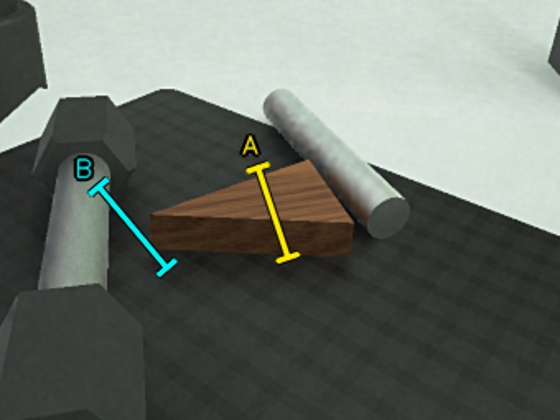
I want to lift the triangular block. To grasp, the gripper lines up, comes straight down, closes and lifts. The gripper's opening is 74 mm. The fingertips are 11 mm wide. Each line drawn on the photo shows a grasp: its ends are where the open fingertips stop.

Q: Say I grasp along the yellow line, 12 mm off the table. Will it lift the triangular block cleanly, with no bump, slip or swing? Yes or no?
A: Yes
